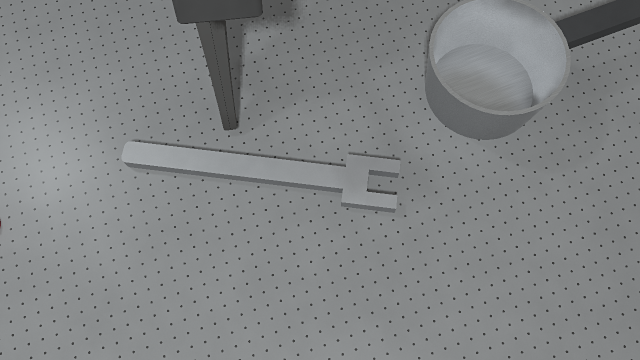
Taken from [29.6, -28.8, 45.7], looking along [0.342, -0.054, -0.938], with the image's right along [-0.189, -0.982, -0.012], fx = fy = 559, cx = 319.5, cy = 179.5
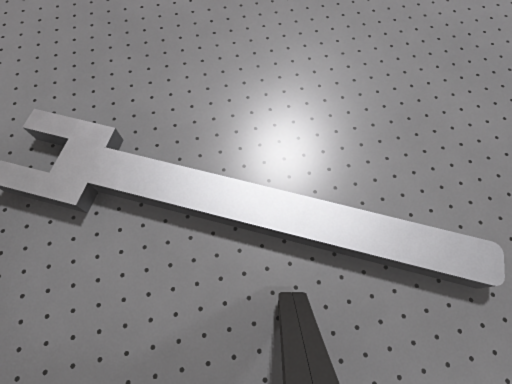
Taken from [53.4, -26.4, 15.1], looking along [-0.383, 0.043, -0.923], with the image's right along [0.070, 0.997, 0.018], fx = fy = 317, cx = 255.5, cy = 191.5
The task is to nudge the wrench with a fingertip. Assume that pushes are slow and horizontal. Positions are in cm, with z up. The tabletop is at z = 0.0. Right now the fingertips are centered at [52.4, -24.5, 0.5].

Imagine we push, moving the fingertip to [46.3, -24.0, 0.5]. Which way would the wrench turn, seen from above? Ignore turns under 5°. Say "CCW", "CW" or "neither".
CCW
